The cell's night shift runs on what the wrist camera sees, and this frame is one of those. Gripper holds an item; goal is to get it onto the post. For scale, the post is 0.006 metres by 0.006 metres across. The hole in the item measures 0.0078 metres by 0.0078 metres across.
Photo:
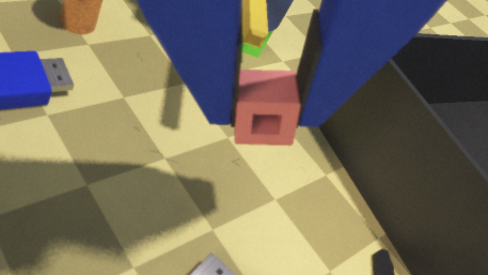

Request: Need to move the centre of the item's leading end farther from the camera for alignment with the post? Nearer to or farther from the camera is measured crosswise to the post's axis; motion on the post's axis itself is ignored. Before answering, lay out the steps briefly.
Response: Leading end at (263, 91), post at (255, 40)
Gap along the axis ≈ 19.3 mm
Pushed straight on, it lands at (261, 50)
Its miss has a component of 10.7 px farther from the camera
Scale that way ≈ 2.57 px/mm
Offset = 10.7 / 2.57 = 4.2 mm
Answer: no
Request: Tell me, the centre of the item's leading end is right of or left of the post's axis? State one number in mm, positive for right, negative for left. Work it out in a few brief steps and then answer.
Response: Leading end at (263, 91), post at (255, 40)
Gap along the axis ≈ 19.3 mm
Pushed straight on, it lands at (261, 50)
Its miss has a component of 5.8 px right
Scale that way ≈ 3.19 px/mm
Offset = 5.8 / 3.19 = 1.8 mm
Answer: 1.8
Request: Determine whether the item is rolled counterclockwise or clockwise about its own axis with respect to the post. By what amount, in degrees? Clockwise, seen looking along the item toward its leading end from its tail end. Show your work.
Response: Across its leading end, its midline runs from (235, 90) to (291, 91)
Matched to the post, that would run from (237, 83) to (288, 99)
So it's rolled about 20° counterclockwise
Answer: counterclockwise, 20 degrees
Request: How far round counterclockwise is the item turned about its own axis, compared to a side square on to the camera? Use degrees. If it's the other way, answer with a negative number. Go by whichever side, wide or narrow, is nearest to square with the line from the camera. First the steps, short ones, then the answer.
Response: Across its leading end, its midline runs from (235, 90) to (291, 91)
Square to the camera, that would run from (235, 93) to (292, 88)
So it's rolled about 8° clockwise
Answer: -8
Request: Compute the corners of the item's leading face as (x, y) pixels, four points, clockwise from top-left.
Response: (236, 68), (295, 69), (288, 112), (233, 110)
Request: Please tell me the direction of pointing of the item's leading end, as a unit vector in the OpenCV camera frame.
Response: [0.03, -0.69, 0.73]
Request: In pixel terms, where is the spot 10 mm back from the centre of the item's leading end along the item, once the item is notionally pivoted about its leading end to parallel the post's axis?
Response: (264, 115)
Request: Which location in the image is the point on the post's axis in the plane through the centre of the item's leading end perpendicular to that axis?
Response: (256, 80)
